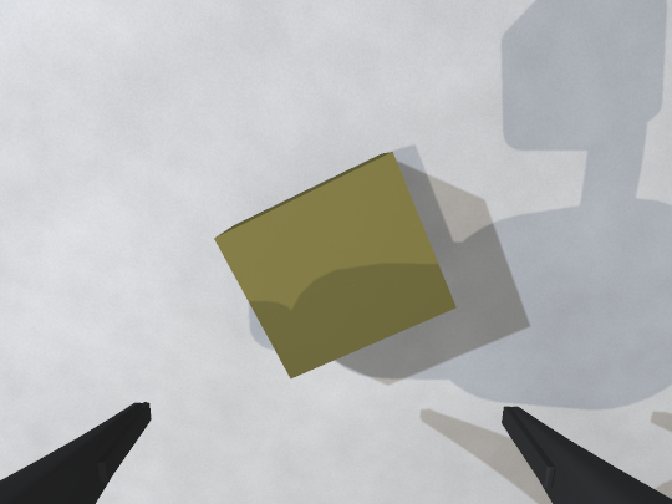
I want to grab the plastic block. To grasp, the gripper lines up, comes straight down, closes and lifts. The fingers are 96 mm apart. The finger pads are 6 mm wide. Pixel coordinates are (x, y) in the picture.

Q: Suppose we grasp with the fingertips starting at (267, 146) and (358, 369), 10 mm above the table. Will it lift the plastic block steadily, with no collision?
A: Yes
